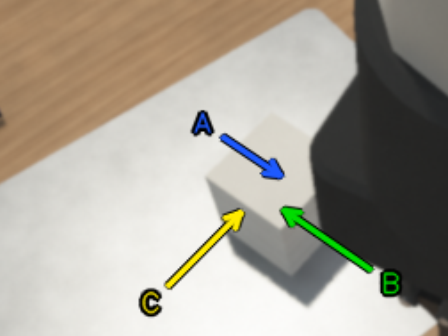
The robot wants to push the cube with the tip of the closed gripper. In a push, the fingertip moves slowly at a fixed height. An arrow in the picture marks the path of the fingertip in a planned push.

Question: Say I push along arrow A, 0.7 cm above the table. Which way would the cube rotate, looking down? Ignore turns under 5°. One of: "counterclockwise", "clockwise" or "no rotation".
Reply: clockwise
